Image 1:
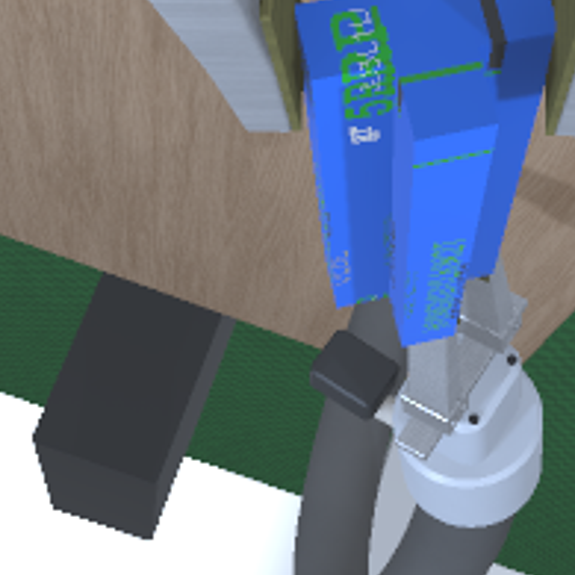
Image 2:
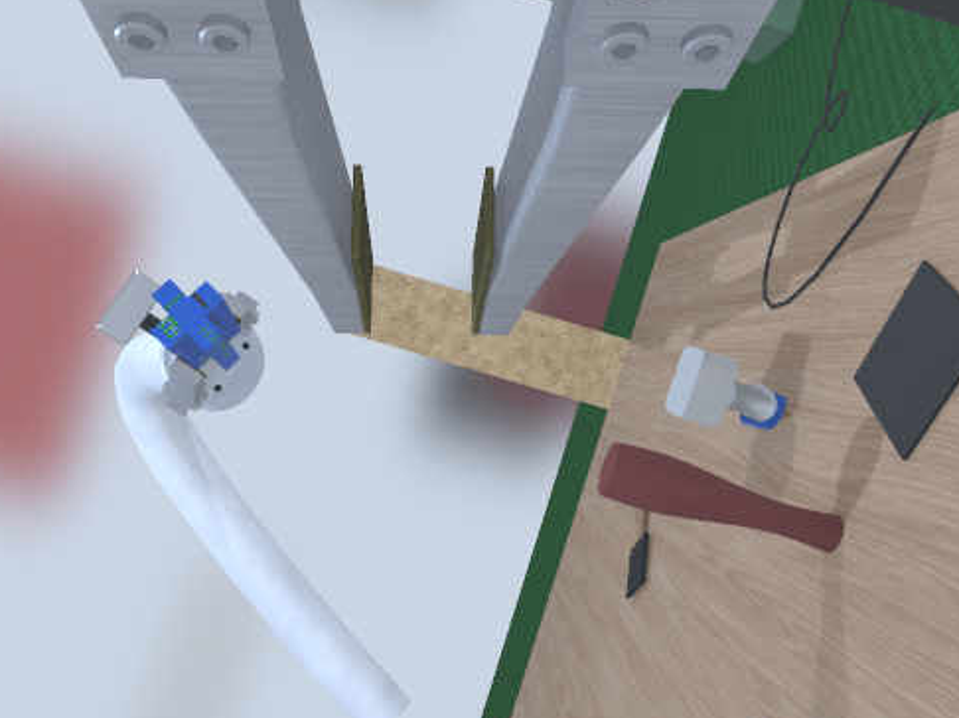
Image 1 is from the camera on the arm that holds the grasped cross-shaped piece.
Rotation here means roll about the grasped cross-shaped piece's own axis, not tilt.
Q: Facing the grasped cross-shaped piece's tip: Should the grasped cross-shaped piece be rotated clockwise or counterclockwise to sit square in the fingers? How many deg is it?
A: 14° counterclockwise
